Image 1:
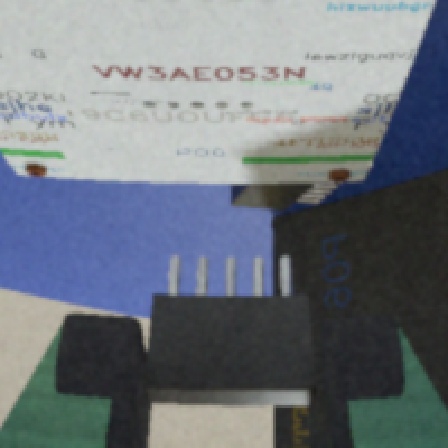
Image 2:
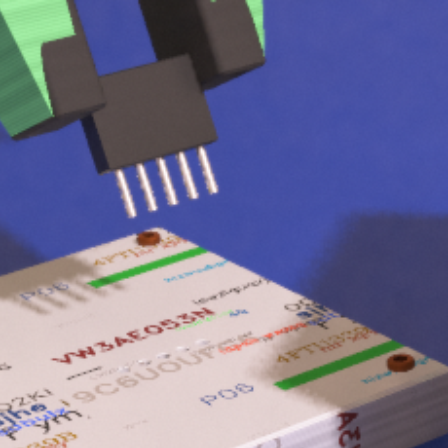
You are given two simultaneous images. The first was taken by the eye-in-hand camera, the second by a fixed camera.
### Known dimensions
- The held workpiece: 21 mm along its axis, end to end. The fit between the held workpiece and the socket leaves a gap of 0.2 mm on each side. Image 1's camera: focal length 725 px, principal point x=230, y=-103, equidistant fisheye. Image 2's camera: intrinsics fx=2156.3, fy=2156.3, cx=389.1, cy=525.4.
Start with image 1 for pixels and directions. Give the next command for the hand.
Swing the held workpiece's tail end 24° away from the camera, pivoting on its leading end. Move the held workpiece 0.50 cm left and 0.05 cm away from the camera. Then push it straight in.
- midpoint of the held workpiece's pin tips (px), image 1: x=230, y=260
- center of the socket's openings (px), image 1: x=197, y=105
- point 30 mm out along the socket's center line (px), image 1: x=190, y=312
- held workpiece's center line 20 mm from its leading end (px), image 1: x=229, y=394
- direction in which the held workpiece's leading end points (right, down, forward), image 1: [0.01, -0.40, 0.91]
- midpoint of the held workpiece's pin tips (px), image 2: x=173, y=204
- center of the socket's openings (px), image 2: x=163, y=355
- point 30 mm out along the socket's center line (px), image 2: x=140, y=167
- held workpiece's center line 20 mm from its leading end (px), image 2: x=131, y=72
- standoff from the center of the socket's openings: 2.28 cm
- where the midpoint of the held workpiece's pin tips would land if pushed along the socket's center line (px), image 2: x=190, y=345
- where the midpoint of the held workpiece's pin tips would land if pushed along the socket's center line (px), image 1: x=232, y=104
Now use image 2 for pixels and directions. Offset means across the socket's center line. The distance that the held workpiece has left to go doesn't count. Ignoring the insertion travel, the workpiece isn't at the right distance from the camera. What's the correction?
Bring it closer to the camera.
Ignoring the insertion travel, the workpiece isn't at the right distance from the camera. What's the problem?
It's too far from the camera.
